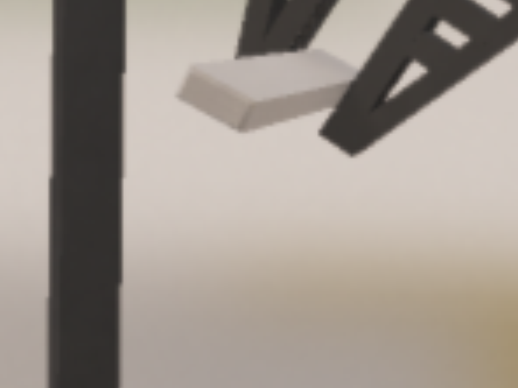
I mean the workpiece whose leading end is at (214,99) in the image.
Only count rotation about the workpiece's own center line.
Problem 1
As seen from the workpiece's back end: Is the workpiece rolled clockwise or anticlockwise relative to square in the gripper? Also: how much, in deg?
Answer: 6.2° clockwise
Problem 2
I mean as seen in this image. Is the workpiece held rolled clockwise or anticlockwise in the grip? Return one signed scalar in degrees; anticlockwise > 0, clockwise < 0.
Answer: 6.2
